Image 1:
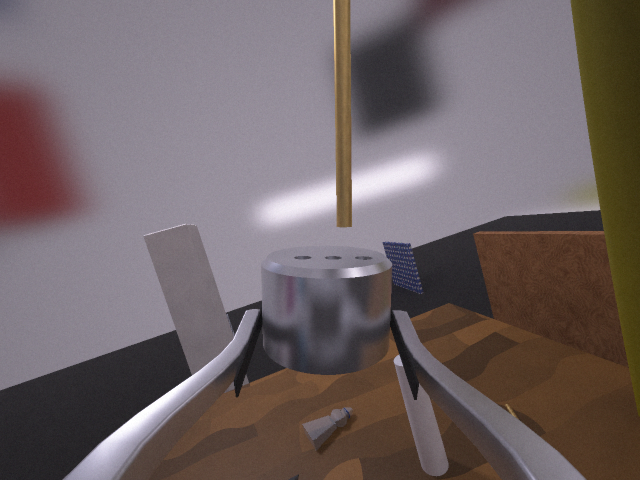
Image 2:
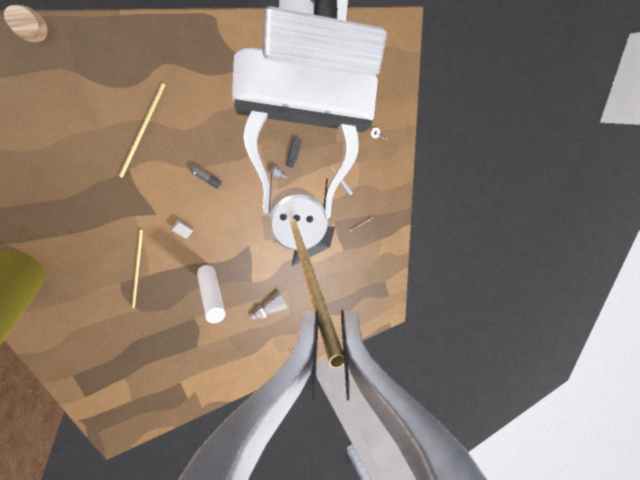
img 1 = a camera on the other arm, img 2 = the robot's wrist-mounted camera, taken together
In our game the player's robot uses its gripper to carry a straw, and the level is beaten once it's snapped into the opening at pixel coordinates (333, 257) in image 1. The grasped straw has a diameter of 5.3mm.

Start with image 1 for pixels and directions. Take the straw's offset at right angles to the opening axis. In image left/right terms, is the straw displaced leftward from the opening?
No
